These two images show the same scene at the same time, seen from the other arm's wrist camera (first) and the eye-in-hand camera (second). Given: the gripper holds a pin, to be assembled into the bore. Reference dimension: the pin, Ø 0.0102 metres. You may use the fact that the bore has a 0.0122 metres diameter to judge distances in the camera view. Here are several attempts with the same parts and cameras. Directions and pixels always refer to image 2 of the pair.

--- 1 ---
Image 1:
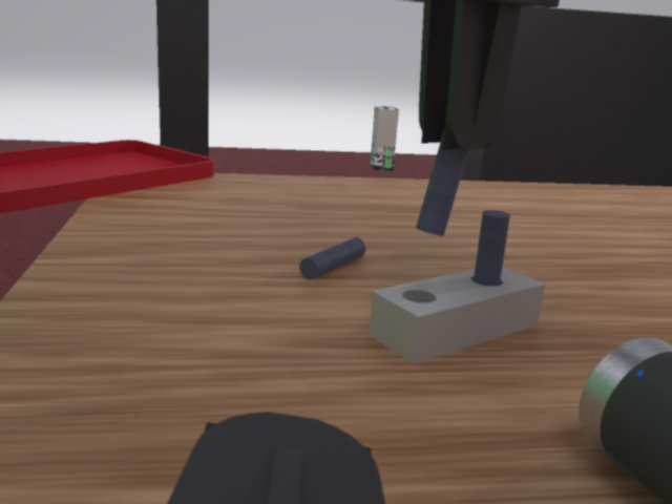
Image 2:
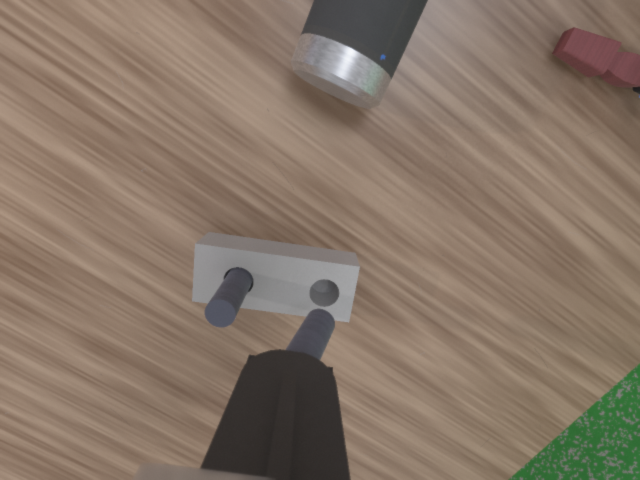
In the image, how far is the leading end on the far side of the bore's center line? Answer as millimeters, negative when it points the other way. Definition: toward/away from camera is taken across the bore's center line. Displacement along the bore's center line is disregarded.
0
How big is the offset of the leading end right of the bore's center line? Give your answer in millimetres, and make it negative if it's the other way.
-2
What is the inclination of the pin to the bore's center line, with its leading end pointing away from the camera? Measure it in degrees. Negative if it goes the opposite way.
1
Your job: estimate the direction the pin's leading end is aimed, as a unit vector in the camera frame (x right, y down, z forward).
[0.26, -0.26, 0.93]

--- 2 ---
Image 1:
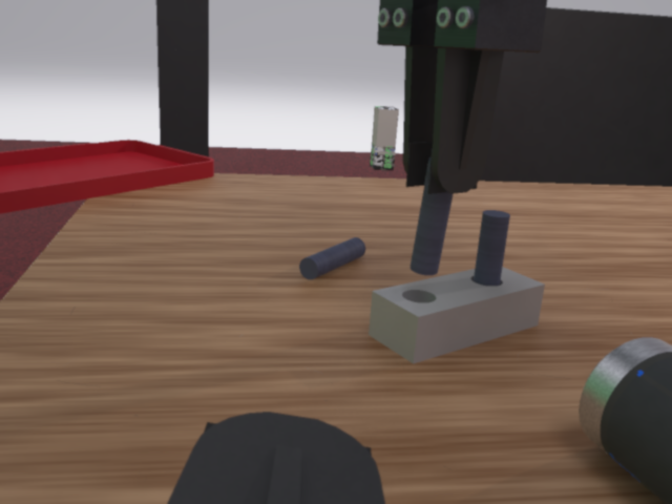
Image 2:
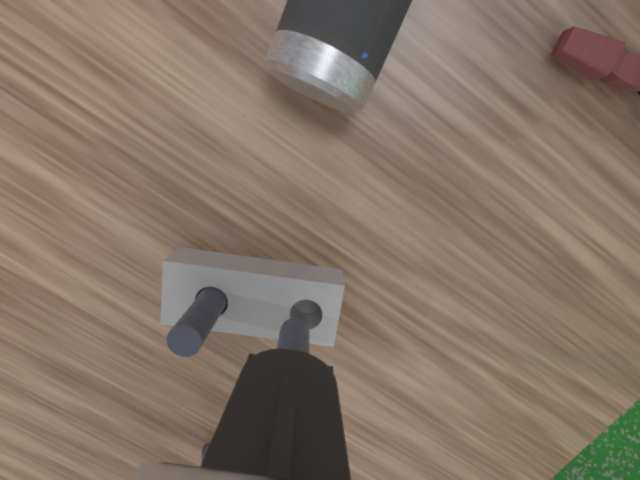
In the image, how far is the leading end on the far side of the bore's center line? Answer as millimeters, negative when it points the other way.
2
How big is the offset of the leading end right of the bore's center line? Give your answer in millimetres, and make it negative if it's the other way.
-3
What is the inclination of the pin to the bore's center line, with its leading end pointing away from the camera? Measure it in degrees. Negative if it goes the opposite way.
6
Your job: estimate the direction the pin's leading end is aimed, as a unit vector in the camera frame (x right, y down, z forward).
[-0.03, -0.15, 0.99]

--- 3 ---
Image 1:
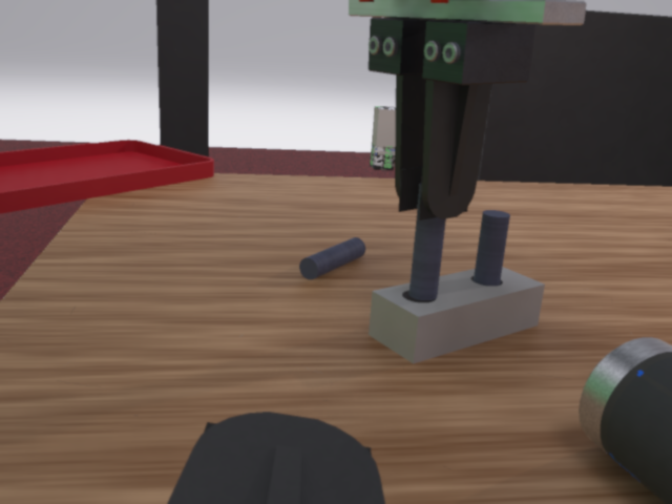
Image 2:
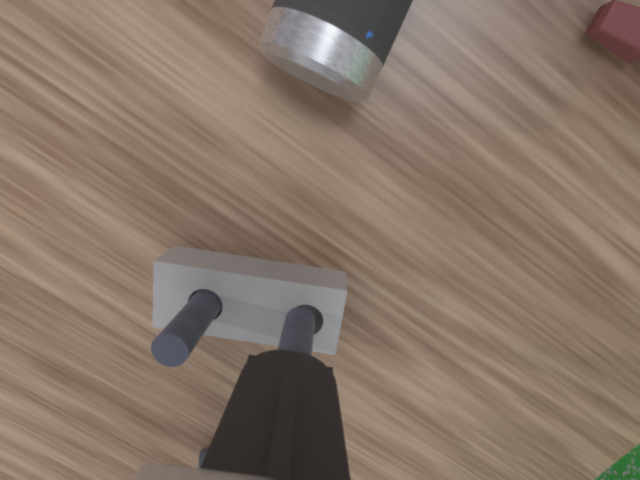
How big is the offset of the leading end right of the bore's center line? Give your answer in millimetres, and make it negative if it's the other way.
-2
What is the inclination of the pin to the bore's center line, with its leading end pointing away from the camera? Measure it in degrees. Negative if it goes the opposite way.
0
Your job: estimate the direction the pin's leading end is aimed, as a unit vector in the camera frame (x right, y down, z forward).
[0.03, -0.28, 0.96]

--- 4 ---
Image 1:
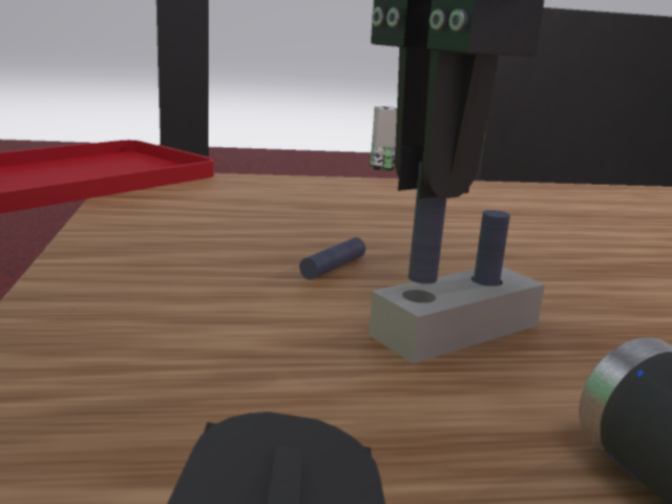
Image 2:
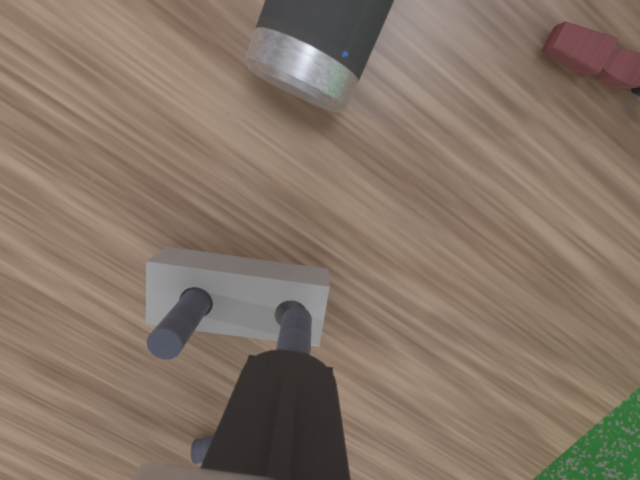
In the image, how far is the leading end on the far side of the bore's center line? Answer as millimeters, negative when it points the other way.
-3
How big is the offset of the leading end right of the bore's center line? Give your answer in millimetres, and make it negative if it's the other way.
2
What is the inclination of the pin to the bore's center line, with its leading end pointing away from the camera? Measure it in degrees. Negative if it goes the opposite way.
0
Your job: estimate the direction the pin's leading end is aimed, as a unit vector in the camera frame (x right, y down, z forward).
[0.00, -0.28, 0.96]

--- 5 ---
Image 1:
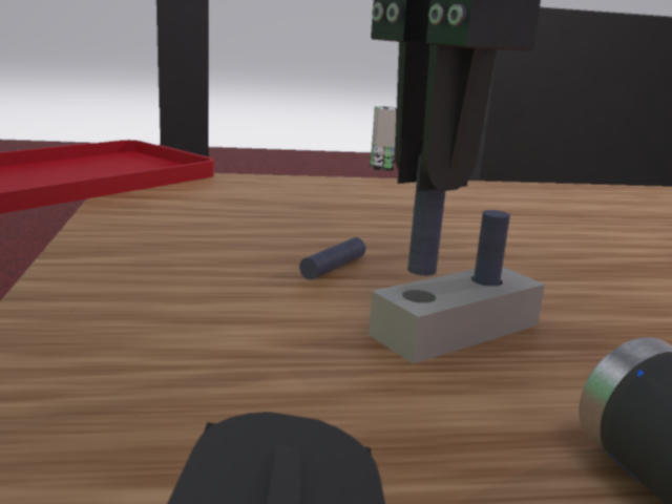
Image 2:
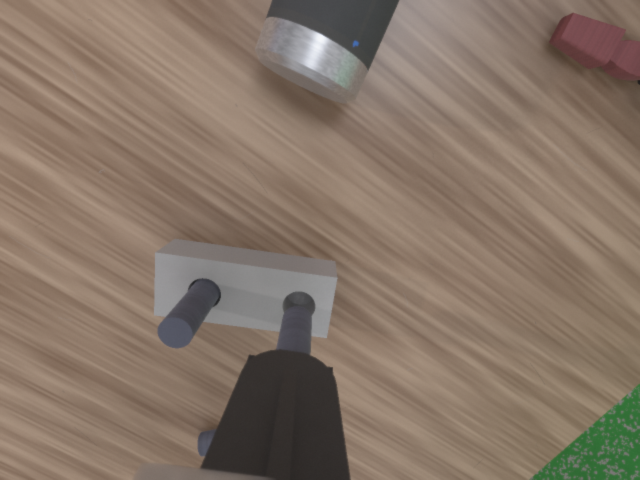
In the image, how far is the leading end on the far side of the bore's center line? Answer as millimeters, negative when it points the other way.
0
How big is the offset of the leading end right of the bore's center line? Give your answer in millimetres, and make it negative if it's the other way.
0
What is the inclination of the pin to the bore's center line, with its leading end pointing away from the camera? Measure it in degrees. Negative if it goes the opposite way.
0
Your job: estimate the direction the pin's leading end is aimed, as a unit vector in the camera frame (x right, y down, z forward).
[0.00, -0.28, 0.96]
